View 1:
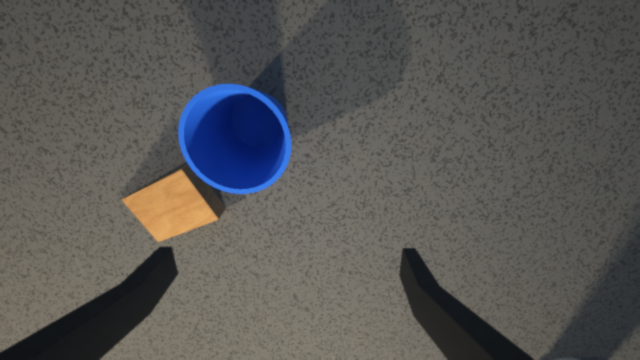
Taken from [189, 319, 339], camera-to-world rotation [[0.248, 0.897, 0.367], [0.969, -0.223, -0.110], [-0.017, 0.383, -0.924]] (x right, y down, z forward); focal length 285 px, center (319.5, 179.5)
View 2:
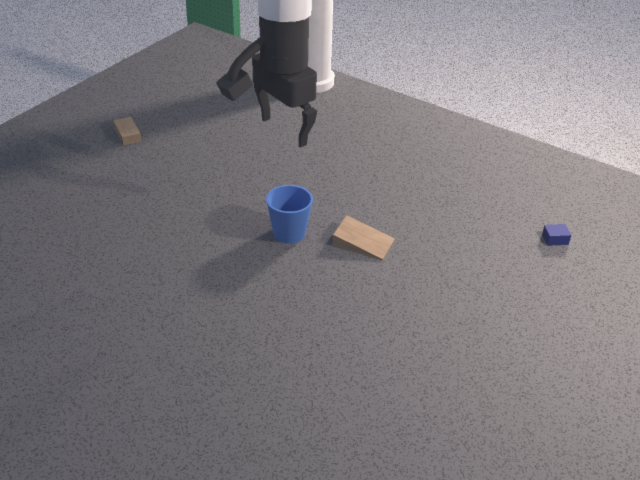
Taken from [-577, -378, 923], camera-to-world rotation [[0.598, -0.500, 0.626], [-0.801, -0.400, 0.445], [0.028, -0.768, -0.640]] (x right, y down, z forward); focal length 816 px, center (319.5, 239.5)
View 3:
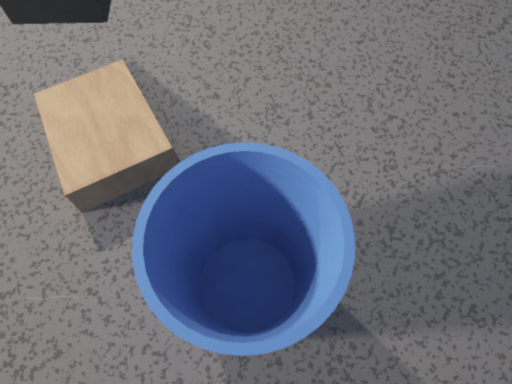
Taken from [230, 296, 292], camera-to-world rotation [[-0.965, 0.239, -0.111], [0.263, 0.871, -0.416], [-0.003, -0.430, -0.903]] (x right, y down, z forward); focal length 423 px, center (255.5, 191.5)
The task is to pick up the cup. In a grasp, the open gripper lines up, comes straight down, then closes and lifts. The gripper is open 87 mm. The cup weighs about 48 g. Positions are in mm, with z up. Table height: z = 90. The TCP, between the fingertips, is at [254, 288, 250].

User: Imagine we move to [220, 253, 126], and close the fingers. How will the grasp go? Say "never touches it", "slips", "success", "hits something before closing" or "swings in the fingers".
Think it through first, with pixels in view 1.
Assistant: Open fingertips: [193, 127] and [308, 127]
Their height above the table: 36 mm
Way in: clear.
The fingers overlap it by 34 mm from their tips.
Width at the pads: 67 mm
Once gripped, the pads press on it about 10° from head-on.
Weight: about 48 g
Center of mass: [249, 130], 3 mm horizontally from the middle of where it's gripped
The pads can hold that.
Answer: success
